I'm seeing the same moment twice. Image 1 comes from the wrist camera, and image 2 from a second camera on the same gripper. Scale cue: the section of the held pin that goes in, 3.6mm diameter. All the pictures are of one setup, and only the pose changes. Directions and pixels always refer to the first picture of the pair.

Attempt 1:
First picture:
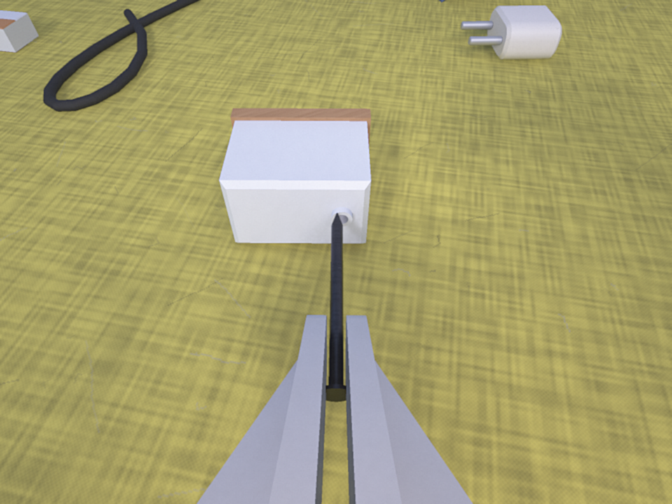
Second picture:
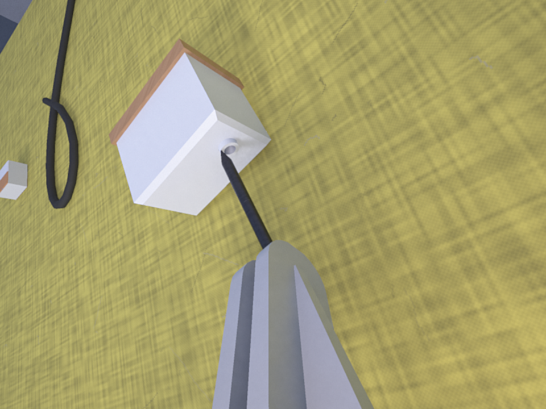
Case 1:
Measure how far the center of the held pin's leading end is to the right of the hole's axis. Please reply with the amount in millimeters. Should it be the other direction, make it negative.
-1.5
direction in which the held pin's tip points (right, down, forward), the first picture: [0.01, -0.77, 0.64]

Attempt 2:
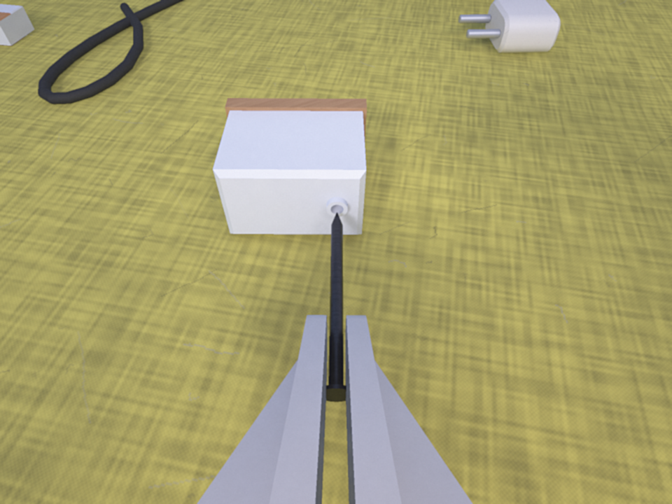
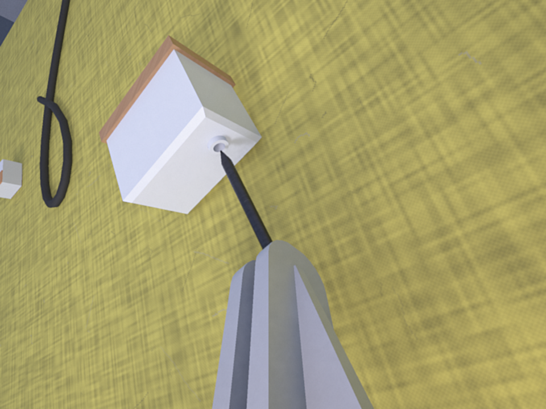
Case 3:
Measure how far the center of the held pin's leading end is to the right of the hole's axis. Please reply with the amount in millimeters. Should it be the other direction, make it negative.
0.0
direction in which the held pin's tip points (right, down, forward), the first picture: [0.01, -0.77, 0.64]

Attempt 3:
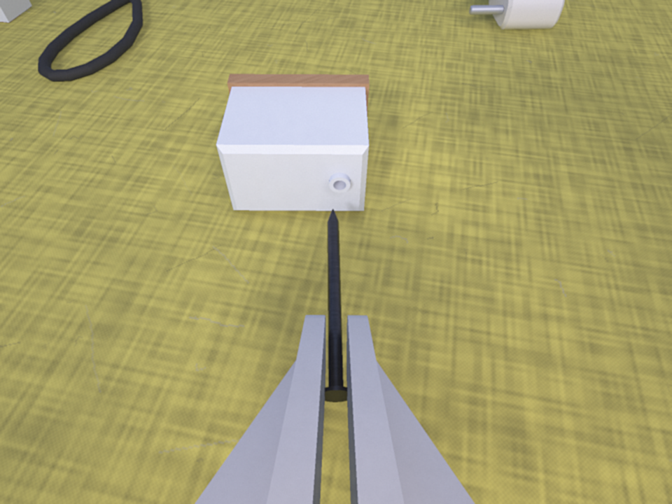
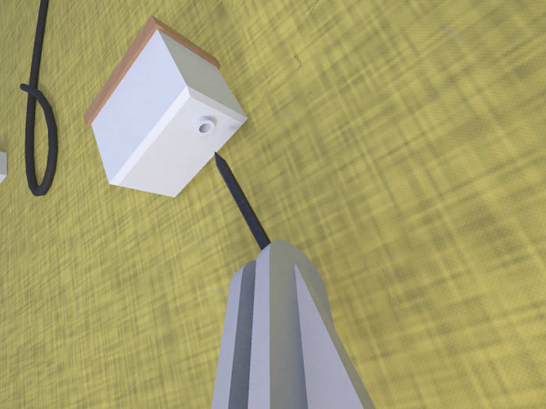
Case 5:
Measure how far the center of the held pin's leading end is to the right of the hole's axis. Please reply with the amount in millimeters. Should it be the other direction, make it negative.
-2.1
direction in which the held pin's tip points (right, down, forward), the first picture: [-0.02, -0.79, 0.61]

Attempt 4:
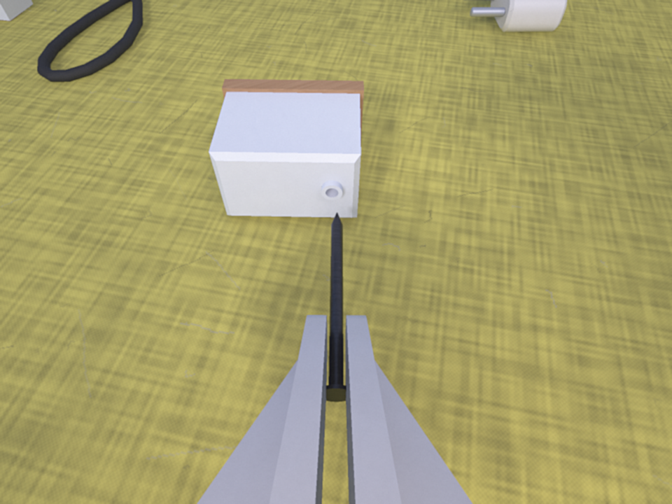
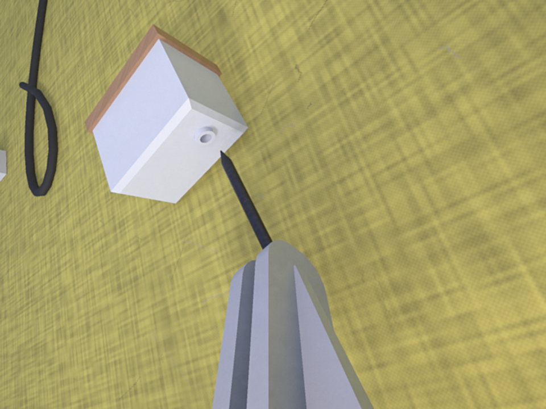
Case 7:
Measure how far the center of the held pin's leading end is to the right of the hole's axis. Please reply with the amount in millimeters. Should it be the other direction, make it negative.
1.8
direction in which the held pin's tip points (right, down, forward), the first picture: [0.01, -0.77, 0.64]

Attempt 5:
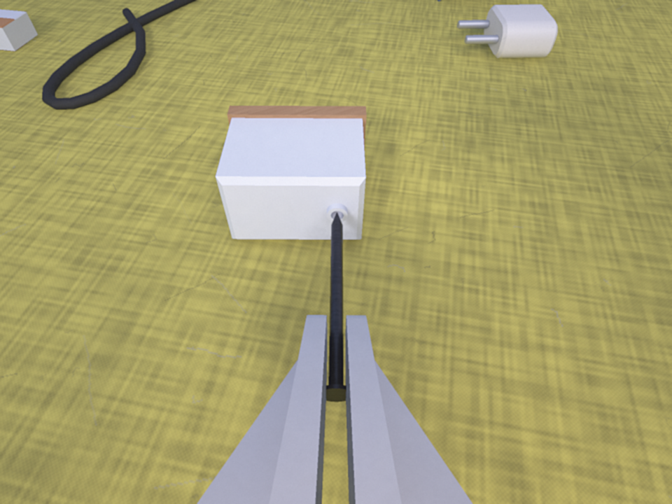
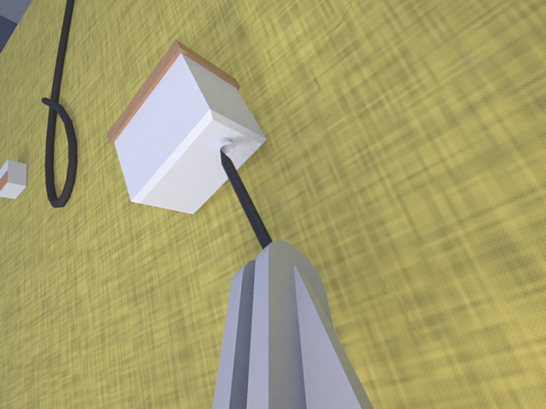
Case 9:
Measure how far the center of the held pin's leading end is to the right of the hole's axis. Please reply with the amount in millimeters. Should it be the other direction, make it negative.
0.0
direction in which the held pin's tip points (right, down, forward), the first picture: [0.01, -0.77, 0.64]

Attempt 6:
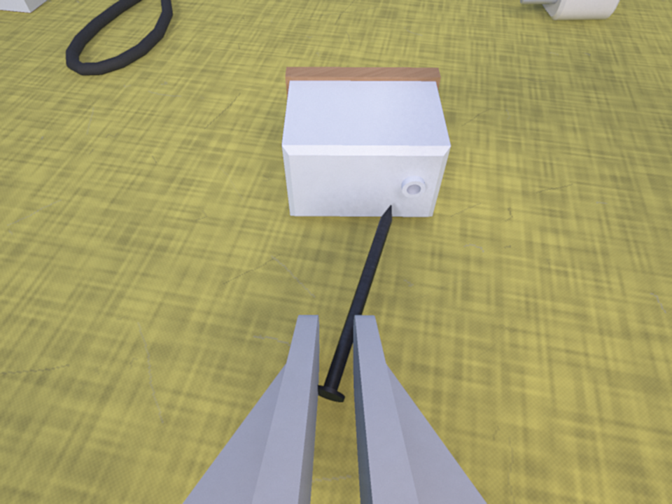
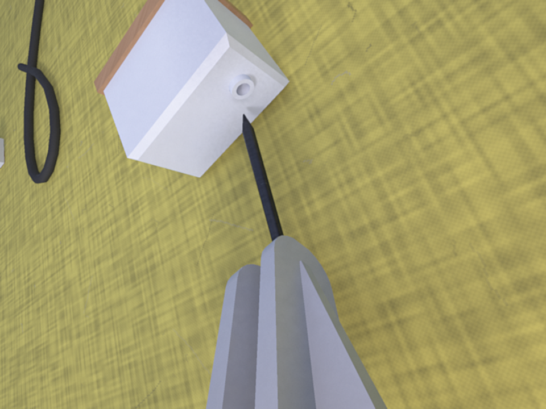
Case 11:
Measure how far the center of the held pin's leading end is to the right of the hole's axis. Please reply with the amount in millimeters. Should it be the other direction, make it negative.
-7.2
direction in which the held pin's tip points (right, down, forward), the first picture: [0.31, -0.81, 0.50]
